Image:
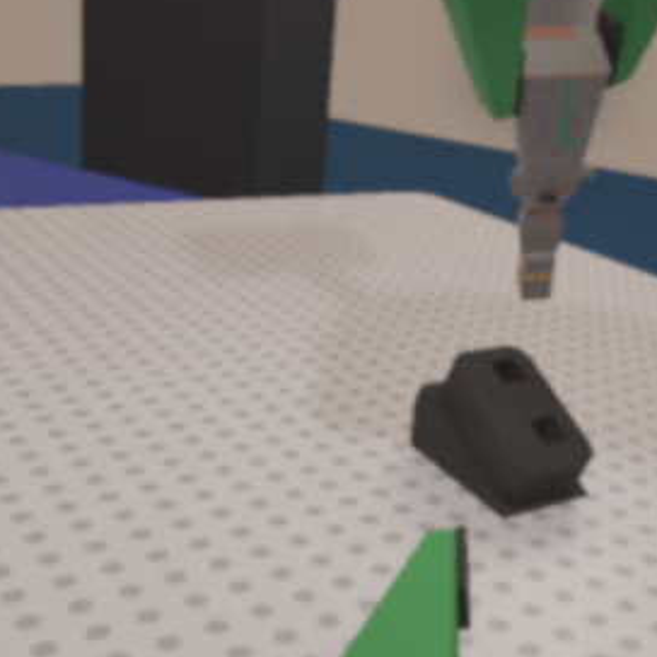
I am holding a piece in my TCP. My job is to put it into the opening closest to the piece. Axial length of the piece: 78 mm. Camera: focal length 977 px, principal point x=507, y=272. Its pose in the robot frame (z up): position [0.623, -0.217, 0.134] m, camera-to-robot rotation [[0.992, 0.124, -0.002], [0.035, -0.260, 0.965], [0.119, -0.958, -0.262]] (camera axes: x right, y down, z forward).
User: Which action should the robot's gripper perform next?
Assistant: Swing the piece's tail end 14° right and 15° away from the camera, pivoting on its leading end. Roll it 22° counterclockwise, as seen from its tail end. Move the piece 4.7 mm right and 1.9 mm away from the camera. Then guide it straight in.
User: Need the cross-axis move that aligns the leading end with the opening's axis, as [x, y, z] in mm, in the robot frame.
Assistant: [4.8, 1.1, -1.0]
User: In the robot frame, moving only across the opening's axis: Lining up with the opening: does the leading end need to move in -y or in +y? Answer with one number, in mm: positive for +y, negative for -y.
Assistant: 1.1
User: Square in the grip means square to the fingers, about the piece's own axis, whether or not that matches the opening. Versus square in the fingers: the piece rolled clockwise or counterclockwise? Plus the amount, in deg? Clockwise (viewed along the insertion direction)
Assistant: Unclear from this view: somewhere between 34° clockwise and 2° clockwise. I'd look again from closer, or from another side.
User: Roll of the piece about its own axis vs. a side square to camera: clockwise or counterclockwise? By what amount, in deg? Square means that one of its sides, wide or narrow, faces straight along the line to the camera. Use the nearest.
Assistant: Hard to tell from this view: probably between 1° counterclockwise and 33° counterclockwise. A closer look or another angle would help.
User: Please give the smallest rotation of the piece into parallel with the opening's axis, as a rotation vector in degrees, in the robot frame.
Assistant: [-11, 15, 9]
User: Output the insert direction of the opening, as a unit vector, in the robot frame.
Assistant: [-0.27, 0.34, -0.90]
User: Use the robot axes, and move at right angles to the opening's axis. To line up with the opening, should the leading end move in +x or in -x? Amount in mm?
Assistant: 4.8 mm +x
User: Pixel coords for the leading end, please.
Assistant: x=533, y=289
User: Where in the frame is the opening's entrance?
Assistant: x=509, y=370
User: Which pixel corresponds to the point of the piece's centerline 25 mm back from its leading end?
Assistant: x=540, y=224
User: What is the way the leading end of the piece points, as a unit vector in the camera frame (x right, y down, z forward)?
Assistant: [-0.06, 0.68, 0.73]
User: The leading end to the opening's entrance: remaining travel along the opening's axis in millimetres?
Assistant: 31.1 mm
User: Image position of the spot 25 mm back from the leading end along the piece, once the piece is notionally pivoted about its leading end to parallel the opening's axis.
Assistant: x=569, y=219
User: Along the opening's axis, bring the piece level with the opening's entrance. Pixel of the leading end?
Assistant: x=493, y=366
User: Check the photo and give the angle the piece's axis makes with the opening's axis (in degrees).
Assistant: 20
